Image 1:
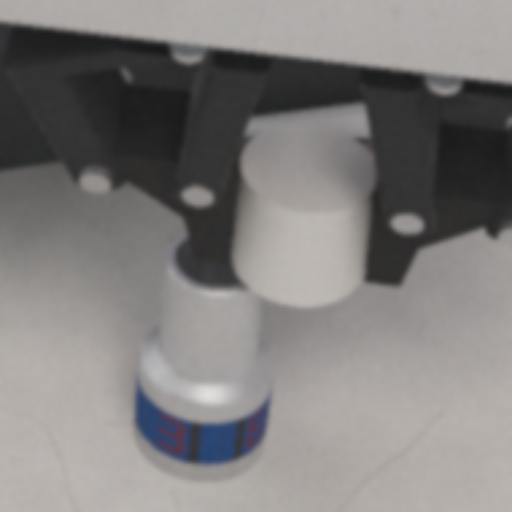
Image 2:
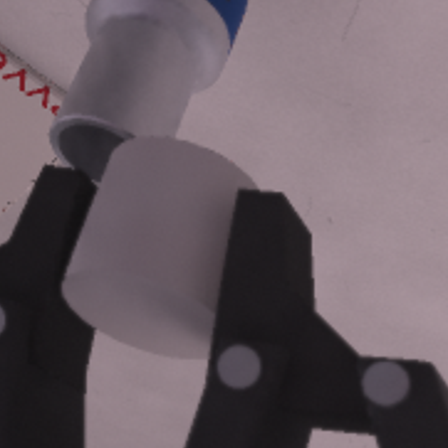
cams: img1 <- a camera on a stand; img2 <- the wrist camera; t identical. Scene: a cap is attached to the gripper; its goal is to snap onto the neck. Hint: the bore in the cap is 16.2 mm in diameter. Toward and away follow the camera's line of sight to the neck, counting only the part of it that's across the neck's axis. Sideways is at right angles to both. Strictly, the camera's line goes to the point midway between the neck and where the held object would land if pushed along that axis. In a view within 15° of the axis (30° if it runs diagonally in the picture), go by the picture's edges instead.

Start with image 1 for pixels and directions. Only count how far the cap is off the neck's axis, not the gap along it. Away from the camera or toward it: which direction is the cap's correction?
Away from the camera.
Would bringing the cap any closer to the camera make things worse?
Yes
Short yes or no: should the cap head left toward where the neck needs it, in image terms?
Yes
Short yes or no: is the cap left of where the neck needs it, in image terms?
No
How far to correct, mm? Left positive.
12 mm
